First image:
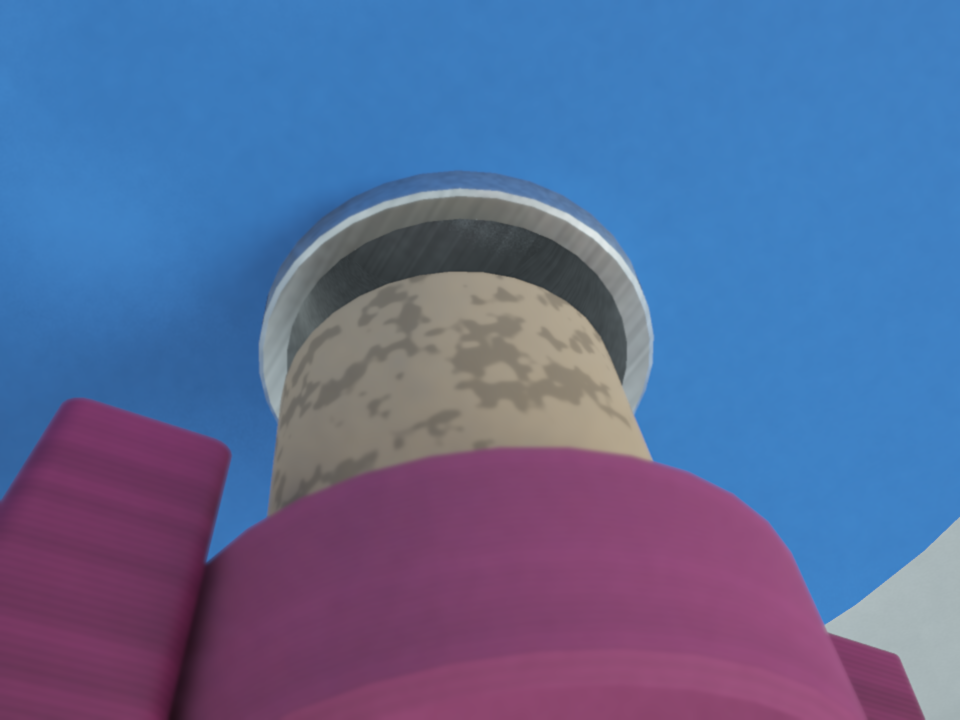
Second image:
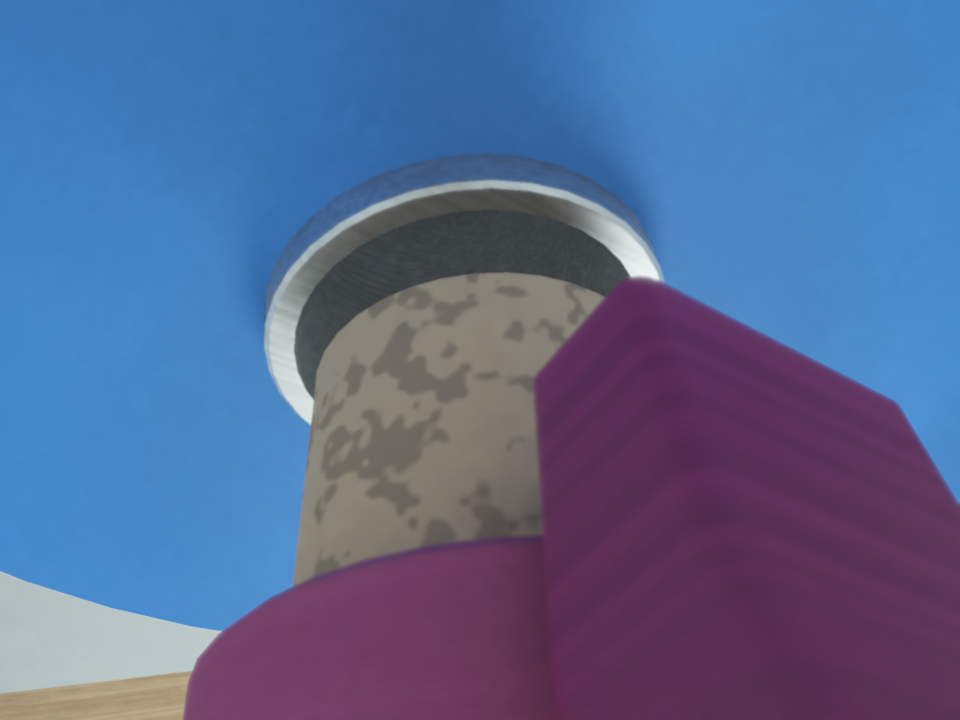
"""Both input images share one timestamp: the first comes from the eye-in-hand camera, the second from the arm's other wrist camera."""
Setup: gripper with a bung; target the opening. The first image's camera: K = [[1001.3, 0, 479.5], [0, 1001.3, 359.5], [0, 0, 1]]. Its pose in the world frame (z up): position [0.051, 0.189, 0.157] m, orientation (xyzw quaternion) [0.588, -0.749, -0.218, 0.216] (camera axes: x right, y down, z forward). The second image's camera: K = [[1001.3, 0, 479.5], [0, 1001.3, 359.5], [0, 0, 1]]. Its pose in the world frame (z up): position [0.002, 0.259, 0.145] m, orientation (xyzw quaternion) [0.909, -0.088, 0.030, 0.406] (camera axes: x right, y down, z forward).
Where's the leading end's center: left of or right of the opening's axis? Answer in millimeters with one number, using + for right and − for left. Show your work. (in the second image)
Leading end at (486, 392), opening at (470, 346)
Gap along the axis ≈ 6.0 mm
Pushed straight in, it lands at (477, 338)
Its miss has a component of 8.1 px right
Scale that way ≈ 11.93 px/mm
Offset = 8.1 / 11.93 = 0.7 mm
So: 0.7
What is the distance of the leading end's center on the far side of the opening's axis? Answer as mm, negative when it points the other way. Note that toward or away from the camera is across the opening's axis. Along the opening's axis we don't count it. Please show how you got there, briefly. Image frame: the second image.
The second image: leading end at (486, 392), opening at (470, 346)
The first image: leading end at (450, 410), opening at (458, 370)
Let g be the gap along the axis, d the offset away from the second image's camera, and s the offset to the right in the second image
s ≈ 0.7 mm
In the second image it looks 3.8 mm out along the axis: 0.73 g + 0.68 d = 3.8
In the first image it looks -0.9 mm across the axis (right is positive): 0.99 d - 0.13 s = -0.9
Solving: g = 6.0 mm, d = -0.8 mm
So: -0.8
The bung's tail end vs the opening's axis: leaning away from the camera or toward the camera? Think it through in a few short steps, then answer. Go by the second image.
If it were straight, the bung would be seen about 50° from end-on
It's seen about 52° from end-on
Its tail end leans 52 - 50 = 2° away from the camera, so its leading end points toward the camera
So: away
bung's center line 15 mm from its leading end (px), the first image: (470, 554)
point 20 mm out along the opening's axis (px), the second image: (504, 551)
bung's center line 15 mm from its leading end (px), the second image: (499, 561)
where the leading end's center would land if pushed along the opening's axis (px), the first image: (447, 366)
